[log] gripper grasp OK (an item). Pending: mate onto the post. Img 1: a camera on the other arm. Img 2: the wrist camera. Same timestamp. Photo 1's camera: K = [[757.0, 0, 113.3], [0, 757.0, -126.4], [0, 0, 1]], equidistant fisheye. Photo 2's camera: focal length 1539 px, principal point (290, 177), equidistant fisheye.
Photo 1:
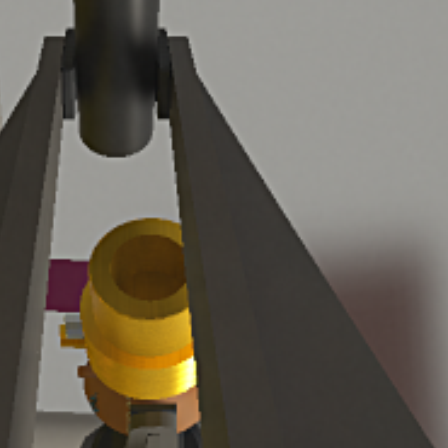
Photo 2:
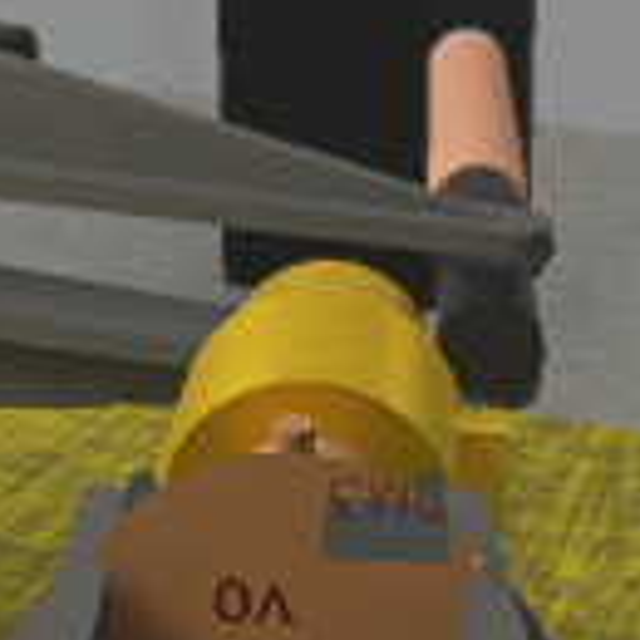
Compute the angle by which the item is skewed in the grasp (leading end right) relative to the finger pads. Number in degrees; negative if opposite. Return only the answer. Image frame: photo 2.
5

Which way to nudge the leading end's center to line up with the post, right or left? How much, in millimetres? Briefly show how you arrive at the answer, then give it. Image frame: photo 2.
Leading end at (329, 356), post at (489, 349)
Gap along the axis ≈ 20.6 mm
Pushed straight on, it lands at (339, 296)
Its miss has a component of 152.1 px left
Scale that way ≈ 7.13 px/mm
Offset = 152.1 / 7.13 = 21.3 mm
Answer: right, 21.3 mm

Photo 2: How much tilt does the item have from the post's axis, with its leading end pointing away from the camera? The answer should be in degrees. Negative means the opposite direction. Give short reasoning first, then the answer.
Leading end at (329, 356)
50 mm back along its center line: (302, 547)
If it were straight, that would be at (295, 563)
The difference has a component of 16.3 px closer to the camera
At about 8.65 px/mm, that's 16.3 / 8.65 = 1.9 mm
Its tail end leans asin(1.9 / 50) = 2° that way, so its leading end points farther from the camera
Answer: 2

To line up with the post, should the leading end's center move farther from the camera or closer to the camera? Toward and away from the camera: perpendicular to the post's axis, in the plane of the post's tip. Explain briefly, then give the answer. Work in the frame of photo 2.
Photo 2: leading end at (329, 356), post at (489, 349)
Photo 1: leading end at (150, 266), post at (116, 129)
Let g be the gap along the axis, d the offset away from photo 2's camera, and s the offset to the right in photo 2
s ≈ -21.3 mm
In photo 2 it looks -0.5 mm out along the axis: 0.4 g + 0.91 d + 0.11 s = -0.5
In photo 1 it looks 29.6 mm out along the axis: 0.65 g - 0.76 s = 29.6
Solving: g = 20.6 mm, d = -7.0 mm
Answer: farther

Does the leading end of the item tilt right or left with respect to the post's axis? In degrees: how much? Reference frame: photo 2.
left, 1°
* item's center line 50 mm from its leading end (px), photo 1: (150, 356)
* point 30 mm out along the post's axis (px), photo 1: (115, 210)
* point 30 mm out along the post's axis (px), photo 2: (496, 447)
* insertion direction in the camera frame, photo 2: [0.09, -0.30, 0.95]
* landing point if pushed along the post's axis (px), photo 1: (154, 212)
